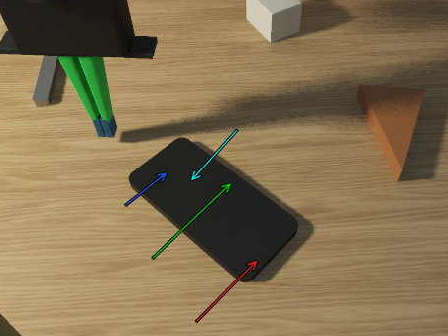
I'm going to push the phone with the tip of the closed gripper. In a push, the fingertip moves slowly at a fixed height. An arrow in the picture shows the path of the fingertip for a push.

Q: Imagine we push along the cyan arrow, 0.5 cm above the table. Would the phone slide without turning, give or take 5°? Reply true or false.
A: false
